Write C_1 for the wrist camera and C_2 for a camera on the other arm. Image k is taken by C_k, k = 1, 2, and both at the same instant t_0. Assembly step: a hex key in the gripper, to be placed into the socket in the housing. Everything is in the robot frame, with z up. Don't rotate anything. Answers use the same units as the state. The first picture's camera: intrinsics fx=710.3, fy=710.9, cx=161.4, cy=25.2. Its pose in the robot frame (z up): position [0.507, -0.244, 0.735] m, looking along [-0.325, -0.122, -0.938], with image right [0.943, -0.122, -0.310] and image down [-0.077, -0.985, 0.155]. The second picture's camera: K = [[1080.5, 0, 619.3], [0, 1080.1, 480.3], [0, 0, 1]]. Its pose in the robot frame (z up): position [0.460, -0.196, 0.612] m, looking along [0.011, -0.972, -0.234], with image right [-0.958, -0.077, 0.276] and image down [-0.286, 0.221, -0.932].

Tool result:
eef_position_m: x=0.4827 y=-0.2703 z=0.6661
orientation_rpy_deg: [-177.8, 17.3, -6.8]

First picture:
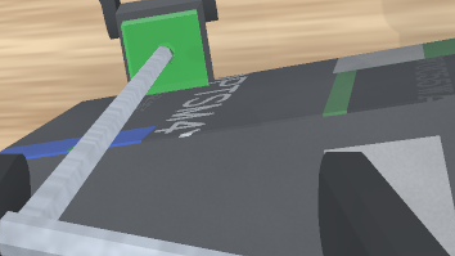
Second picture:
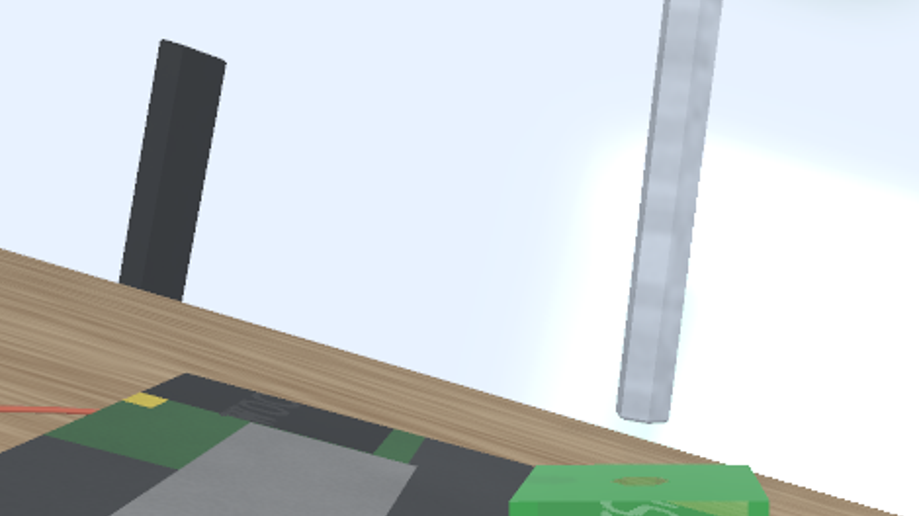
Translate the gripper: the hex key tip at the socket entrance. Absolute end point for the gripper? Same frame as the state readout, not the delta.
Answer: x=0.4816 y=-0.2714 z=0.6618

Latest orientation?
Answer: [-177.8, 17.3, -6.8]
